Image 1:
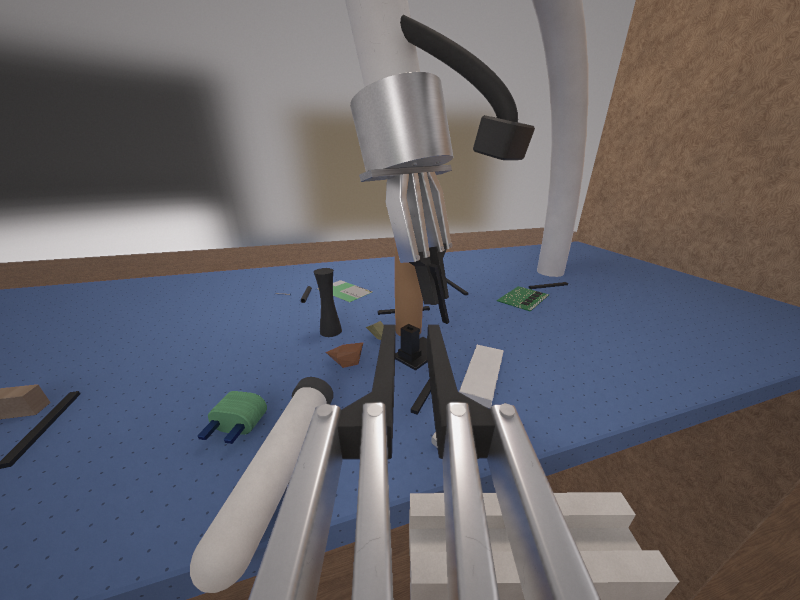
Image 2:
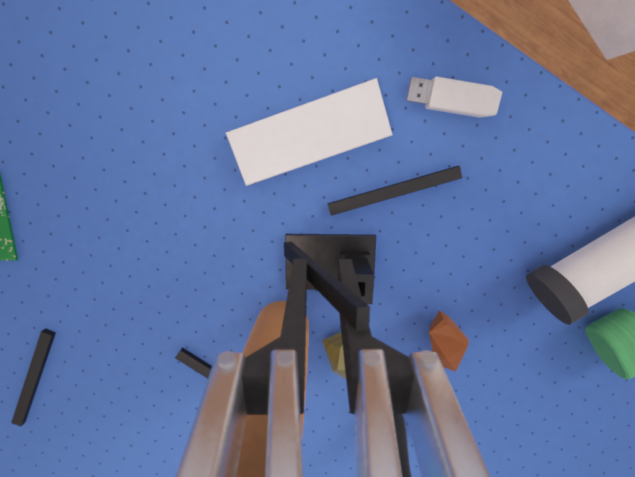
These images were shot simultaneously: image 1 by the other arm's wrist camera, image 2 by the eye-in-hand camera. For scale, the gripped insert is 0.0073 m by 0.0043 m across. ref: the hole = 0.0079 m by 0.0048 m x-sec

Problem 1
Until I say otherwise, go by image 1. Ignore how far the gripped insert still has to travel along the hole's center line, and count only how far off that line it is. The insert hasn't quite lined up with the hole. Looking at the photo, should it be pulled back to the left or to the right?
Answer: It should be pulled back to the left.
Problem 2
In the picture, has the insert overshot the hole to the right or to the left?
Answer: It has overshot to the right.
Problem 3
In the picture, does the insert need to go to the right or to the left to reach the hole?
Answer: It needs to go to the left.
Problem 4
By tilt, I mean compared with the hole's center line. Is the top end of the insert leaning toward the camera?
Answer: Yes
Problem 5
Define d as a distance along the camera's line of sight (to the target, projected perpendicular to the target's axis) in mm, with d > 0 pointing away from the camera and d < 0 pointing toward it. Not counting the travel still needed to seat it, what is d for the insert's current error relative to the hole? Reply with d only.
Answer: 16
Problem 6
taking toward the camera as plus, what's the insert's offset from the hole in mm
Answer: -16 mm
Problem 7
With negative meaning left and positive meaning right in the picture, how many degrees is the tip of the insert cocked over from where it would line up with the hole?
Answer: 12.8°
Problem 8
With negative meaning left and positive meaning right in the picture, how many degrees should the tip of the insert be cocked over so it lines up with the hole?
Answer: -12.8°
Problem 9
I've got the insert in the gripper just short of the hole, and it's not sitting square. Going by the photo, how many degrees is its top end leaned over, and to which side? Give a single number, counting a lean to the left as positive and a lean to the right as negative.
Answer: 12.8°
